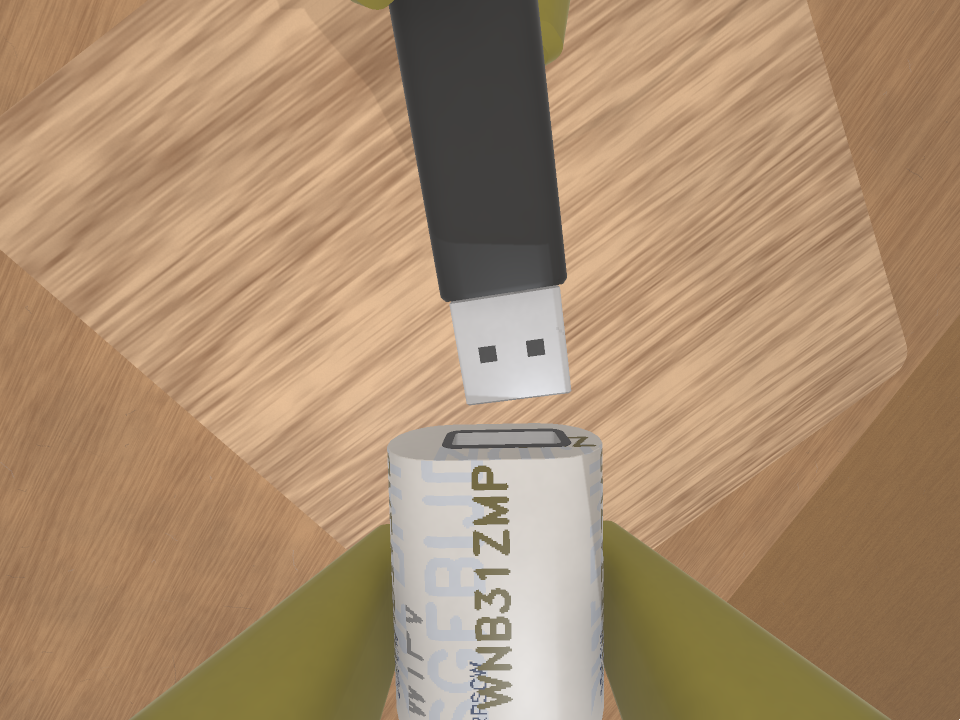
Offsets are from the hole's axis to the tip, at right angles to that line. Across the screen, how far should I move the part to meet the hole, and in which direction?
1.6 mm to the left
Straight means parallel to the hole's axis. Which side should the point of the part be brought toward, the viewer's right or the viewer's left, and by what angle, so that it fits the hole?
The viewer's left, 7°
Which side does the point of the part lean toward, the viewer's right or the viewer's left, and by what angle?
The viewer's right, 7°
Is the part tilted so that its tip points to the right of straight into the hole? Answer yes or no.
yes
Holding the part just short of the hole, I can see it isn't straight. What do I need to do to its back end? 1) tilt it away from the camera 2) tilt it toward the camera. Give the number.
1
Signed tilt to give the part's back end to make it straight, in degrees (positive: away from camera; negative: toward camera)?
+9°
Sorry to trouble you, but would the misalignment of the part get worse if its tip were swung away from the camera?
Yes
